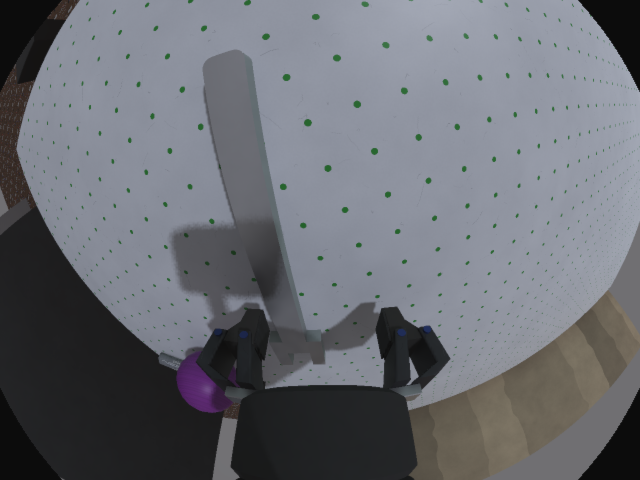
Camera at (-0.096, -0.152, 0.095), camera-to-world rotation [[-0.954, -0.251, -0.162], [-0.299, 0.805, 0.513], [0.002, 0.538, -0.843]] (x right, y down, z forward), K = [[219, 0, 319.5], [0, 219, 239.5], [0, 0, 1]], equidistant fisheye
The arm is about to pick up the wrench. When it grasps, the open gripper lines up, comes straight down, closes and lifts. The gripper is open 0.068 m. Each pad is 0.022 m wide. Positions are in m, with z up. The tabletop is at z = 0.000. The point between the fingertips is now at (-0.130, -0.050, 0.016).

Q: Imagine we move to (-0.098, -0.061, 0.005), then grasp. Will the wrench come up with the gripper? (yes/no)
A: yes

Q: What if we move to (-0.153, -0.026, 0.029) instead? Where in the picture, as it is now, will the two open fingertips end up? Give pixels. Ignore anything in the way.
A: (293, 361) and (393, 357)

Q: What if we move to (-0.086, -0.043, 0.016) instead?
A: (199, 307) and (304, 314)

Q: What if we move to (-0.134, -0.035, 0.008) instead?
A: (271, 323) and (370, 322)

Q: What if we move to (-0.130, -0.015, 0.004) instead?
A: (263, 332) and (353, 333)

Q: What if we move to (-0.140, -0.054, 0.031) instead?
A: (279, 340) and (399, 335)

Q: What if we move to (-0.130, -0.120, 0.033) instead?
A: (286, 246) and (462, 243)

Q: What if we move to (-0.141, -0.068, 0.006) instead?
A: (291, 293) and (403, 290)

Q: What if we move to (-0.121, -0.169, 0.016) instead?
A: (303, 92) and (475, 113)
